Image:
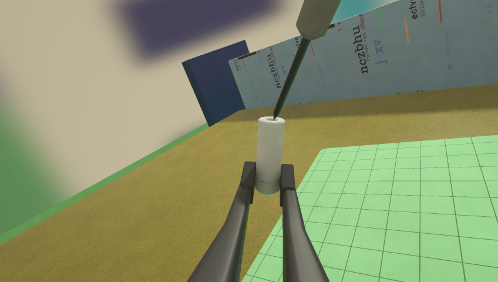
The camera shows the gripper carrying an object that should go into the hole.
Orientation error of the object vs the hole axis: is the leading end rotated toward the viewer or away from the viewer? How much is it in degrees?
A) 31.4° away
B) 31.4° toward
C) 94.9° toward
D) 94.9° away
A

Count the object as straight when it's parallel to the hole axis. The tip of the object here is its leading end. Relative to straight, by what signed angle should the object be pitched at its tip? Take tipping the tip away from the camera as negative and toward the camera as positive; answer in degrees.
+31.4°

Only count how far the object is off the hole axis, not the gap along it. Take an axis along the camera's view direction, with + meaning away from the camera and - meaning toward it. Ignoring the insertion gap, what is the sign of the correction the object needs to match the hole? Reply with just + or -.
+

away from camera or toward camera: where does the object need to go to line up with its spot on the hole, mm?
away from camera, 5 mm

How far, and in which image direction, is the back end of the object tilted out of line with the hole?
13.1° to the right

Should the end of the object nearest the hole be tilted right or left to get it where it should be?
right

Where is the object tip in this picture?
(273, 119)

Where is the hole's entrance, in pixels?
(271, 119)

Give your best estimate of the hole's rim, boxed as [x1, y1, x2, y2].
[266, 118, 277, 120]

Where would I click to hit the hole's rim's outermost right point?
(277, 119)

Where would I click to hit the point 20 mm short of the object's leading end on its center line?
(292, 73)

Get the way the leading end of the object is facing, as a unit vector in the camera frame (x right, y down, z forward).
[-0.20, 0.62, 0.76]

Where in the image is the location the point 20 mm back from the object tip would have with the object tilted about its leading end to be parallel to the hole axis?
(277, 60)
